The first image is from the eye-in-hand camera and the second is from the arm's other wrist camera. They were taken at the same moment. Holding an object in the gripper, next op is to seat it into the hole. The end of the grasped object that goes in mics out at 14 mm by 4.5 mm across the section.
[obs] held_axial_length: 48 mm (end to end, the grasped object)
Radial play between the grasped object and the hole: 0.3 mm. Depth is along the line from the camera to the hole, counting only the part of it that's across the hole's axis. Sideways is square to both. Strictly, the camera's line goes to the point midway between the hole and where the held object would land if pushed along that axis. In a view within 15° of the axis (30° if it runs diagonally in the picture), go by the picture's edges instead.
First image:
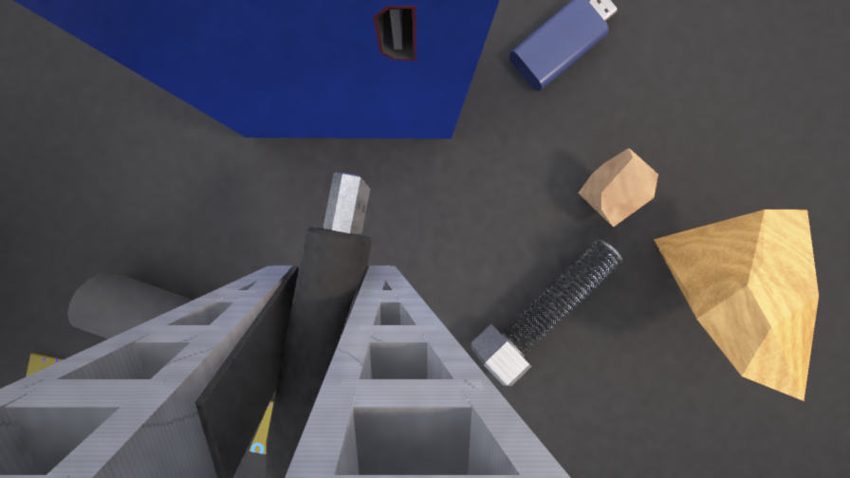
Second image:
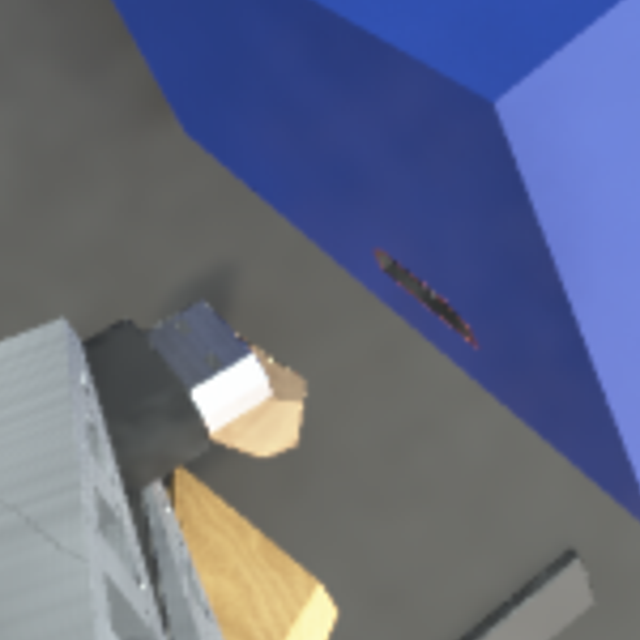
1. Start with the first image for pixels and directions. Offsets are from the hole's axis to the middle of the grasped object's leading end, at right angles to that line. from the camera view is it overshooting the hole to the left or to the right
to the left

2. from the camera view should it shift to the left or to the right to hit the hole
to the right

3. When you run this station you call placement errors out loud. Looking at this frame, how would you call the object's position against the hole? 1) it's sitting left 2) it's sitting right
1

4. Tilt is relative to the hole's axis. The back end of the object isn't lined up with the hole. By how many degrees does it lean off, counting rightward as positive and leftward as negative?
-11°

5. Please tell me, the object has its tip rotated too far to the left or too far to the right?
Too far to the right.

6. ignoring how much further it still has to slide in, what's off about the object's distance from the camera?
it's too far

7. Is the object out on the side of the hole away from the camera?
Yes
